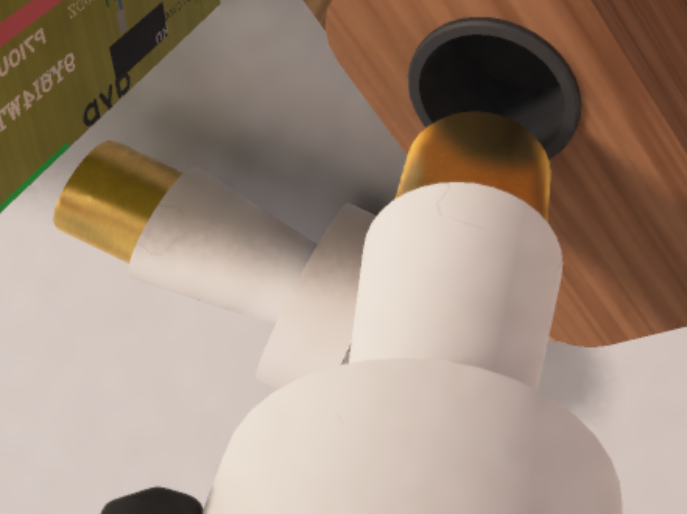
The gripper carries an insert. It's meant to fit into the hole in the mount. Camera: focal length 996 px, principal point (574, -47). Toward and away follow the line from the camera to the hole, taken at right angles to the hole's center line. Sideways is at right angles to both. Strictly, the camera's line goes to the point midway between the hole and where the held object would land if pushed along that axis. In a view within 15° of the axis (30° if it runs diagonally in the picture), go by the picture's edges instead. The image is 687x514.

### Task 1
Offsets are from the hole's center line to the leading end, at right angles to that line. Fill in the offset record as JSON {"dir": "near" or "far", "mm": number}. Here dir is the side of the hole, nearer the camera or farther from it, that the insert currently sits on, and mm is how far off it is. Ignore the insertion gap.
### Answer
{"dir": "far", "mm": 5}
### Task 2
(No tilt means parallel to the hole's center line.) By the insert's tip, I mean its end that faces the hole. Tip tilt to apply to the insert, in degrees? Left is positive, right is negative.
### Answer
-10°
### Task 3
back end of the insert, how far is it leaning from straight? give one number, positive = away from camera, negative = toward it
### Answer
-6°
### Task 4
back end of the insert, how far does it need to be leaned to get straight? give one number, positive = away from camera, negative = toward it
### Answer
+6°
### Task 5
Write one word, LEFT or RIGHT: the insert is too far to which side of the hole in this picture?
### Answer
RIGHT
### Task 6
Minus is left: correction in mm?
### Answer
-2 mm
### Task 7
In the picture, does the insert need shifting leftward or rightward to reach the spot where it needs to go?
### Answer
It needs shifting leftward.
